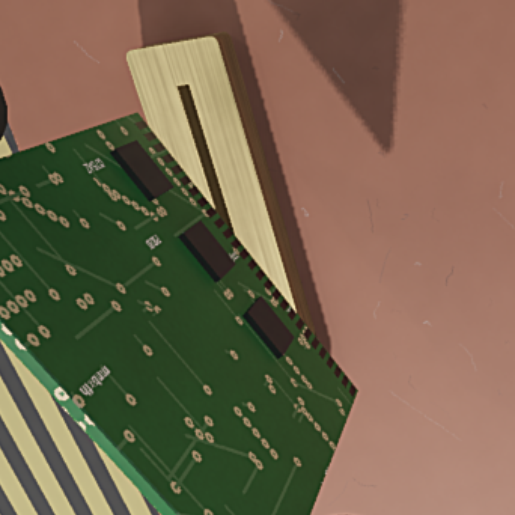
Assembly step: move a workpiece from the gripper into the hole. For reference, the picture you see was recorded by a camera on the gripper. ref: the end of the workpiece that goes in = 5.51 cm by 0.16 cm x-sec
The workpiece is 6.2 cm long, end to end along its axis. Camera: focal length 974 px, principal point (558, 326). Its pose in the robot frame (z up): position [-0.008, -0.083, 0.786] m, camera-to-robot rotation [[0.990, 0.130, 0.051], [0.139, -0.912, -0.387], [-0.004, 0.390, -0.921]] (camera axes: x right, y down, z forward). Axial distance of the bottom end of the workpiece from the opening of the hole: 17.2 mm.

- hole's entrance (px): (231, 242)
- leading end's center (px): (250, 261)
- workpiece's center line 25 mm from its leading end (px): (203, 309)
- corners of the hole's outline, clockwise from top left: (177, 87), (189, 85), (279, 379), (269, 380)
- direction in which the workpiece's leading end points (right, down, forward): [-0.04, -0.33, 0.94]
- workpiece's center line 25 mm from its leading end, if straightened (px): (195, 321)
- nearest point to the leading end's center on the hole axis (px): (198, 275)
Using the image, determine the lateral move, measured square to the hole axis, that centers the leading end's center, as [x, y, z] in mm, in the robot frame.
[-8.3, -3.7, 0.0]
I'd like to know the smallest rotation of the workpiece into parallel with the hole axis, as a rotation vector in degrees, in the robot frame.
[4, -2, 0]
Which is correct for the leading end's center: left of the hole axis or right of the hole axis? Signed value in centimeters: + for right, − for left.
0.87
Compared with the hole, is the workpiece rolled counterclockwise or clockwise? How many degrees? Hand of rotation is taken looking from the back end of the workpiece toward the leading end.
24° counterclockwise
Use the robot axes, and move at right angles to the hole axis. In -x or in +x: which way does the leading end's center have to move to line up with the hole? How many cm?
0.83 cm -x
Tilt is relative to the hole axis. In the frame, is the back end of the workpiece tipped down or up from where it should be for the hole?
up
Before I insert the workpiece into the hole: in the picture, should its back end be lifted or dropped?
Dropped
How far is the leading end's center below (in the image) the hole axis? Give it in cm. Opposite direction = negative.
-0.25
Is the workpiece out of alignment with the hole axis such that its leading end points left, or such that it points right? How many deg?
3° left
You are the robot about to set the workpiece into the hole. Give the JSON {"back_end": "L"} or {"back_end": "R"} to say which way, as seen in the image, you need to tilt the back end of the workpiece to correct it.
{"back_end": "L"}
